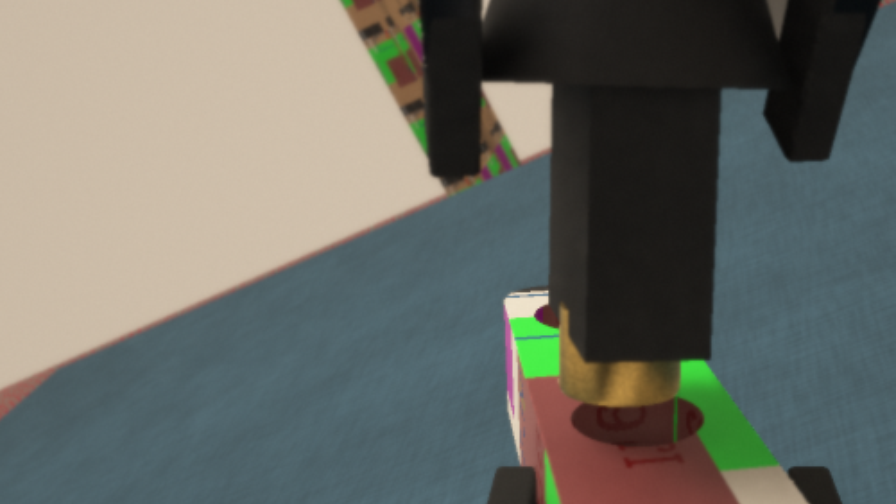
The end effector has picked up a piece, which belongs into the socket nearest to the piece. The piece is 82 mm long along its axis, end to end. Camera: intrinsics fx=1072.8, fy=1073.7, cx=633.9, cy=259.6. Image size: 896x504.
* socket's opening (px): x=637, y=417
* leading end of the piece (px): x=619, y=389
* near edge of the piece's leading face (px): x=619, y=406
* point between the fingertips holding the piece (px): x=629, y=144
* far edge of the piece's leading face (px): x=619, y=374
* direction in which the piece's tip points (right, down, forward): [-0.03, 0.99, 0.16]
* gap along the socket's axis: 5.4 mm
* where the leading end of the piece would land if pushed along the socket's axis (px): x=619, y=429
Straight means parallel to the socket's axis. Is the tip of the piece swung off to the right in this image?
No.
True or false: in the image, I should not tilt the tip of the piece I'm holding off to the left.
True
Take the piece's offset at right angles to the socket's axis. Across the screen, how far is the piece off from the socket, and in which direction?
2.3 mm to the left
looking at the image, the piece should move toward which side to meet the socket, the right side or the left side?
the right side
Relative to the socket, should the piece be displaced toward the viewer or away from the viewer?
Away from the viewer
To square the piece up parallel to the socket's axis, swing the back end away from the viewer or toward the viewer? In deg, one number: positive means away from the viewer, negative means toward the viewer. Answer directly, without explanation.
-7
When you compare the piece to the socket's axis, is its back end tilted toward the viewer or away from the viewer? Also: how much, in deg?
away, 7°
